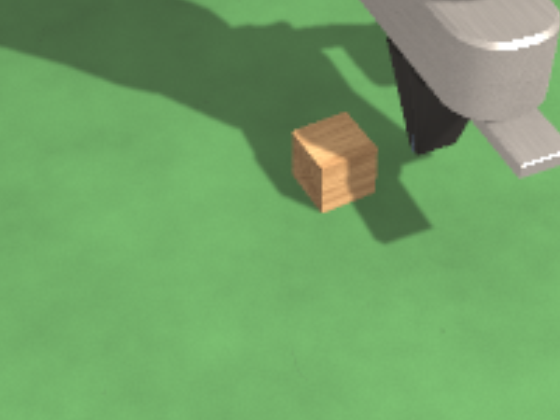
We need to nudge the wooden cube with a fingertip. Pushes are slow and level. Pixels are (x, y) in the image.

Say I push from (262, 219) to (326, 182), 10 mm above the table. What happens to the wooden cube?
It slides, and turns counterclockwise by about 20° (seen from above).
